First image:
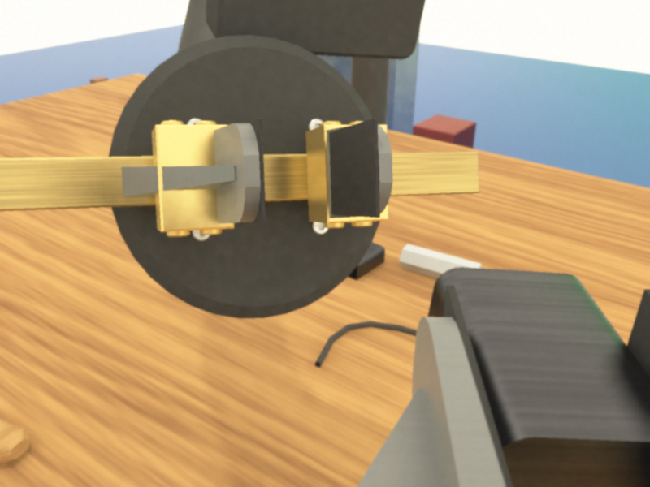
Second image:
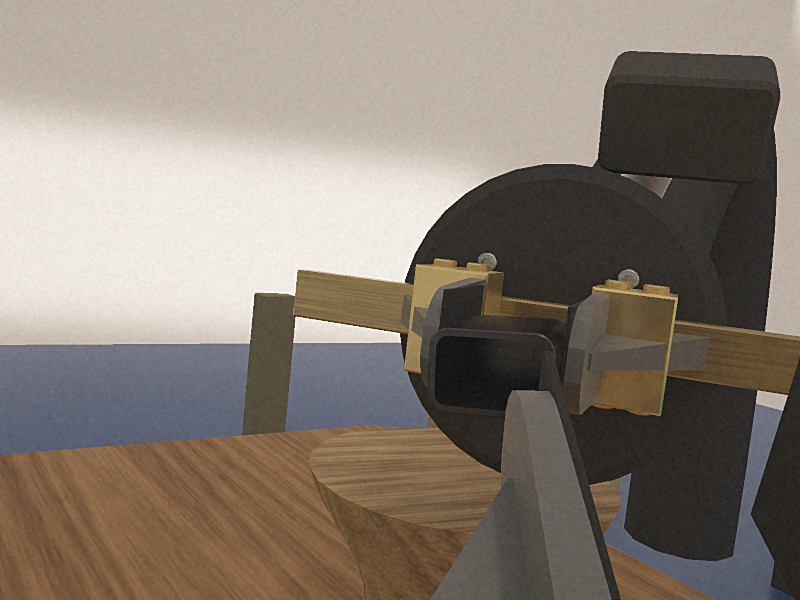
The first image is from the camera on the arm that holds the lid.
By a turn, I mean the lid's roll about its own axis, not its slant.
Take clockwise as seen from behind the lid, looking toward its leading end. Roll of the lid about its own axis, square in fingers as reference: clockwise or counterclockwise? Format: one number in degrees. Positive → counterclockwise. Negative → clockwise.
-5

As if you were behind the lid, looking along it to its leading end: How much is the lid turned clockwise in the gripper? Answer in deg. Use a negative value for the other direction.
5

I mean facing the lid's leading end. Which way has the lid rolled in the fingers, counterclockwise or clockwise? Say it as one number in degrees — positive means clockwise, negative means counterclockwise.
-5

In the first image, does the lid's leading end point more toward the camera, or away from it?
Away
